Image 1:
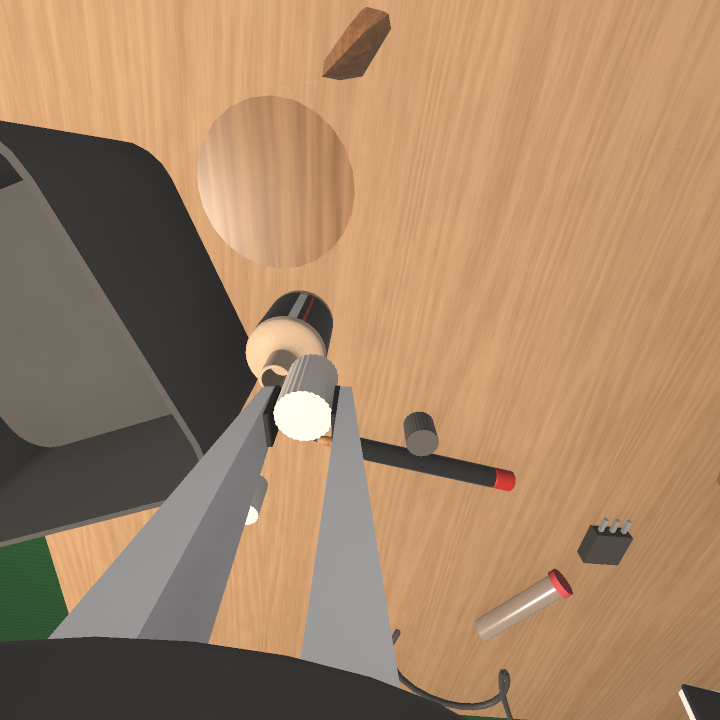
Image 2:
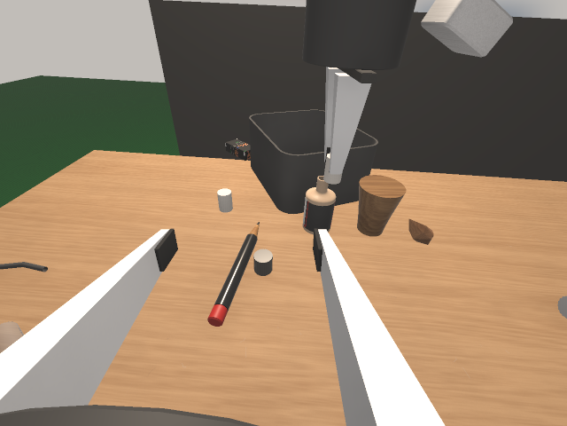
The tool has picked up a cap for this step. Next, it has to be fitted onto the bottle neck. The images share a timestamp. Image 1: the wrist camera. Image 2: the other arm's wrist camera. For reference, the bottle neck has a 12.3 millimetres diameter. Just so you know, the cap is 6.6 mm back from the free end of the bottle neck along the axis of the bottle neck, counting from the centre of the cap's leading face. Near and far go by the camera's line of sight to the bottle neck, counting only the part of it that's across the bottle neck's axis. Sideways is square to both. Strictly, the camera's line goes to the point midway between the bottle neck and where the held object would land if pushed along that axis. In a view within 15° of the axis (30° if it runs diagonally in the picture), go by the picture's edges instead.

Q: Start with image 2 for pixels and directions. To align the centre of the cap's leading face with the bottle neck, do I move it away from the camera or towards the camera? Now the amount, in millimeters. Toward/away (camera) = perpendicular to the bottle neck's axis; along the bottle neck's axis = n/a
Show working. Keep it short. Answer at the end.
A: Image 2: leading end at (332, 179), bottle neck at (323, 178)
Image 1: leading end at (313, 376), bottle neck at (275, 380)
Let g be the gap along the axis, d the offset away from image 2's camera, and s the offset to the right in image 2
s ≈ 9.0 mm
In image 2 it looks -0.5 mm out along the axis: 0.88 g + 0.47 d - 0.01 s = -0.5
In image 1 it looks 11.5 mm across the axis (right is positive): -0.98 d - 0.18 s = 11.5
Solving: g = 6.7 mm, d = -13.4 mm
Answer: 13.4 mm away
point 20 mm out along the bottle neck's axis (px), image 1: (262, 409)
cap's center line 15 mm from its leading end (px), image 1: (307, 398)
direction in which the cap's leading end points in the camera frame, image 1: [0.00, -0.43, 0.90]
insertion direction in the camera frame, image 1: [0.00, -0.43, 0.90]
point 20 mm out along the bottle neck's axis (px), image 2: (325, 160)
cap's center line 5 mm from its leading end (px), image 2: (332, 175)
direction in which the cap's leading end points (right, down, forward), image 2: [-0.04, 0.81, 0.59]
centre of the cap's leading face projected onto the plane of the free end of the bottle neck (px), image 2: (331, 185)
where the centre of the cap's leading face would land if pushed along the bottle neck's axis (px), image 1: (315, 368)
